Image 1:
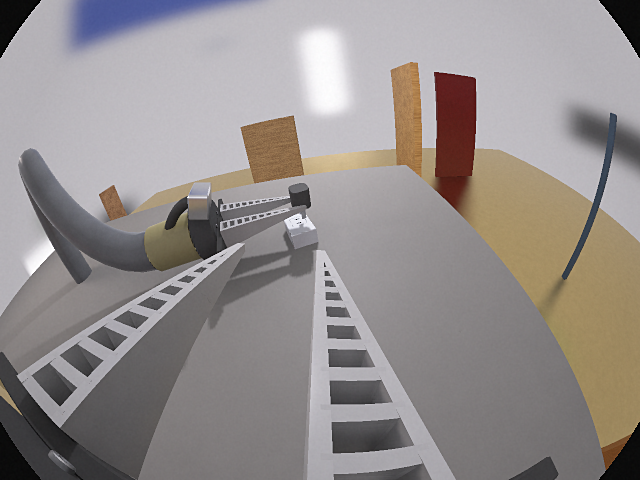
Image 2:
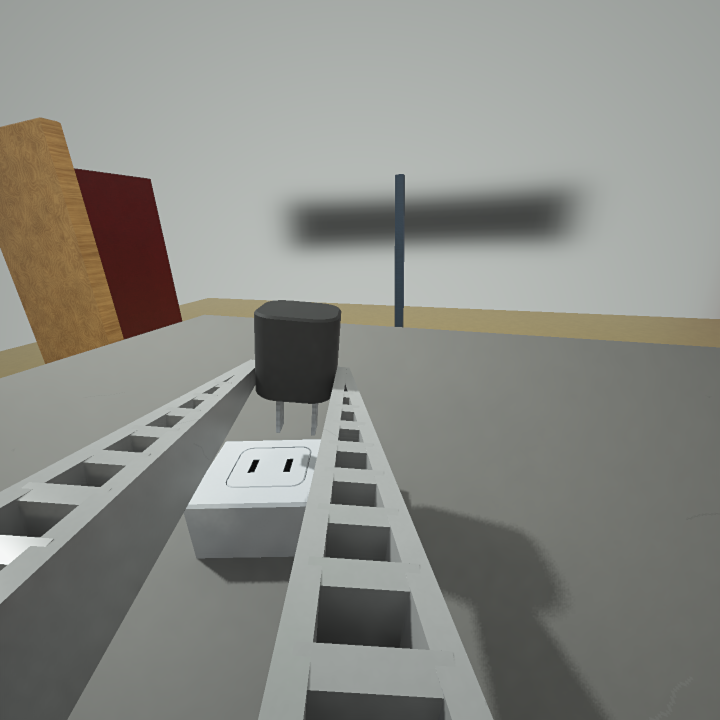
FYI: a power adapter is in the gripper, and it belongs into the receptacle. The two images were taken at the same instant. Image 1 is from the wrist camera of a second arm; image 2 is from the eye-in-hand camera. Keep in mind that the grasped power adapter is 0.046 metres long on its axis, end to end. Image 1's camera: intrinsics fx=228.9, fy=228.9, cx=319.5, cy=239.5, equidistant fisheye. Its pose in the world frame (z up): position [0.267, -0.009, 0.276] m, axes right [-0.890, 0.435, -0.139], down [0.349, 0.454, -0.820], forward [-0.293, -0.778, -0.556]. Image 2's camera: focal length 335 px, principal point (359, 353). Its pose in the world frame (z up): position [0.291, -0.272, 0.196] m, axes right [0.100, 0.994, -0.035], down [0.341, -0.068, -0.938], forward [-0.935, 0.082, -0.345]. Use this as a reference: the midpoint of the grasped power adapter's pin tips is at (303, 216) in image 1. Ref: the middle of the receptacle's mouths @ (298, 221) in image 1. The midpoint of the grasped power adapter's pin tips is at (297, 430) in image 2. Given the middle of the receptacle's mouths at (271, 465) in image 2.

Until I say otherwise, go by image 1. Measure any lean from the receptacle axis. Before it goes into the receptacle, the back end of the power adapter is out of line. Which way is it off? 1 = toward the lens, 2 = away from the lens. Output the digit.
1
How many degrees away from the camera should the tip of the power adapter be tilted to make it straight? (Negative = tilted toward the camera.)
-7°
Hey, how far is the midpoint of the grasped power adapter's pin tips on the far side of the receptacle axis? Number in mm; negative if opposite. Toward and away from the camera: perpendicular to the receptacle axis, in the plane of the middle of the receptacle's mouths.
-8.0
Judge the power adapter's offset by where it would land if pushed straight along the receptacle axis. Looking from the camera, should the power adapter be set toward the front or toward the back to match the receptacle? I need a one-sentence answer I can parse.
It should be set toward the back.
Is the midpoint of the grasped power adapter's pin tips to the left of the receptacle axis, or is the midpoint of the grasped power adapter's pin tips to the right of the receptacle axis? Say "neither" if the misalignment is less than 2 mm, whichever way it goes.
right
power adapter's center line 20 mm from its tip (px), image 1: (301, 204)
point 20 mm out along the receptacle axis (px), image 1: (295, 209)
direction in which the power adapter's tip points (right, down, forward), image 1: [0.09, 0.76, 0.65]
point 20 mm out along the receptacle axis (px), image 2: (263, 417)
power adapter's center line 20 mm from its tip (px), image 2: (298, 381)
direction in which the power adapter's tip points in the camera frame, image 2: [-0.08, 0.94, 0.34]
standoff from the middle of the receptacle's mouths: 10.3 mm
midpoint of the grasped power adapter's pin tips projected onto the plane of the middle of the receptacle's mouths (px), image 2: (299, 453)
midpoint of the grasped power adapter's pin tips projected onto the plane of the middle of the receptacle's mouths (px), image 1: (304, 222)
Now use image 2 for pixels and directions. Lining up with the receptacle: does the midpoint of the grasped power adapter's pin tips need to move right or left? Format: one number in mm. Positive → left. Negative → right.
10.9
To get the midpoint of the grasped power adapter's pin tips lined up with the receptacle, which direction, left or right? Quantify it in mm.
10.9 mm left
